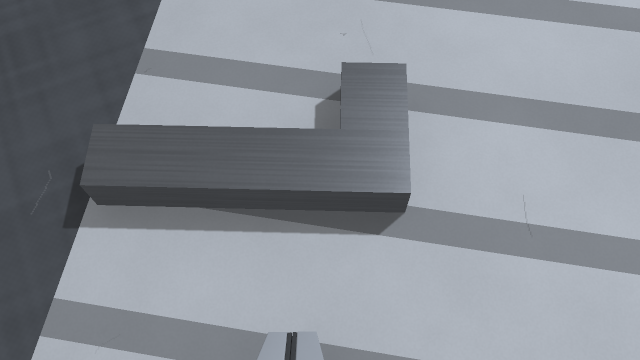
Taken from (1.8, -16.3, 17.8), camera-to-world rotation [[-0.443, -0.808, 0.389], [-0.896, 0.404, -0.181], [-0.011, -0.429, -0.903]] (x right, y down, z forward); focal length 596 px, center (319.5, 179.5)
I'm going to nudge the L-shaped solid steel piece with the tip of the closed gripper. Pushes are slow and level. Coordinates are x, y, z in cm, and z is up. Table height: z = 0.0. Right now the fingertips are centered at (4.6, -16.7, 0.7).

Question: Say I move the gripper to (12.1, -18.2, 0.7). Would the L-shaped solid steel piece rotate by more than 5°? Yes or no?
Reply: Yes

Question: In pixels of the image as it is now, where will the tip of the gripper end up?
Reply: (240, 129)

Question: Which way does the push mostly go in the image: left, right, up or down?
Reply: up
